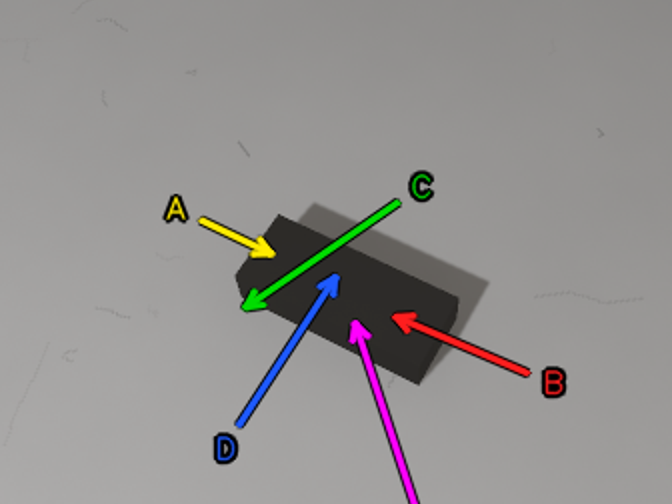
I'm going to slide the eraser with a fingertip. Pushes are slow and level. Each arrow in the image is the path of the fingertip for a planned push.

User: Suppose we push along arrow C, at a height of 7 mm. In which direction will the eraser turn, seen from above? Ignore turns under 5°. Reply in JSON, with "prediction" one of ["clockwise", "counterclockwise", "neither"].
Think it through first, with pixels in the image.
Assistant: The push goes from (397, 202) to (245, 307).
In the image, it goes mostly left.
The center of mass is at (346, 297).
The push's line passes above the center of mass.
Pushing left, above the center of mass, turns it counterclockwise.
Answer: {"prediction": "counterclockwise"}
